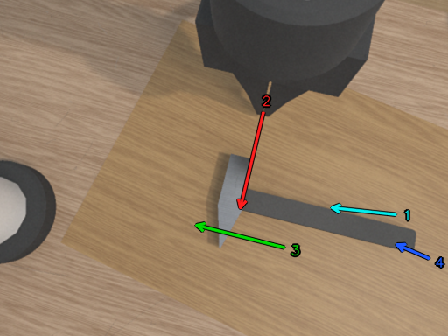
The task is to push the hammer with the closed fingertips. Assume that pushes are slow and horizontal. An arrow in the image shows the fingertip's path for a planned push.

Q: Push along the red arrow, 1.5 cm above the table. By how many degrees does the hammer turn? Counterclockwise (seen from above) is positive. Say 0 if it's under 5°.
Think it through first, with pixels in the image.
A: The push goes from (263, 112) to (240, 207).
In the image, it goes mostly down.
The center of mass is at (243, 196).
The push's line passes through the center of mass.
Pushing down, through the center of mass, slides it with almost no turn.
Answer: 0
